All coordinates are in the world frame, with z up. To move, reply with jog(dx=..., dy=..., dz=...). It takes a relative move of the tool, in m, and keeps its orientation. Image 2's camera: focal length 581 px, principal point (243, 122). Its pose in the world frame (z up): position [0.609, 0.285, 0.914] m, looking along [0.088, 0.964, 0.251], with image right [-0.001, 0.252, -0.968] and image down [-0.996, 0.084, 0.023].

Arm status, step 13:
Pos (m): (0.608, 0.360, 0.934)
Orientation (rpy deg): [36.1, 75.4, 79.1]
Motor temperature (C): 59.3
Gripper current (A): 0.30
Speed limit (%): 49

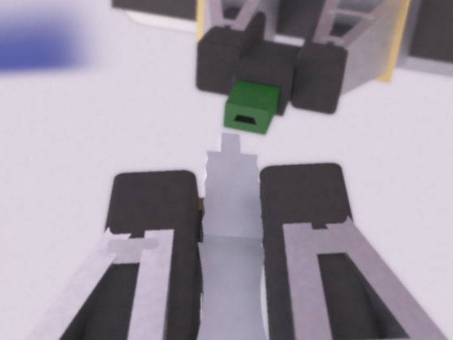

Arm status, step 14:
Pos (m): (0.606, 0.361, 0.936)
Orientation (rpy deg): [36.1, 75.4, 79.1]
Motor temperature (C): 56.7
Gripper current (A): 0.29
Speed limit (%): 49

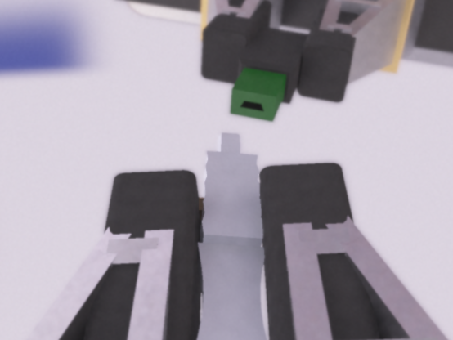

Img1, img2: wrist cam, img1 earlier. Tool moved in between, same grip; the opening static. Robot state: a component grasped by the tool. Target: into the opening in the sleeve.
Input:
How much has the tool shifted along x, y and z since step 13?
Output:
(-0.002, 0.001, 0.002)

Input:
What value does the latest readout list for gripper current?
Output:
0.29 A

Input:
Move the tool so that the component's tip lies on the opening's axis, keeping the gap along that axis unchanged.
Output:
jog(dx=-0.003, dy=0.002, dz=0.001)
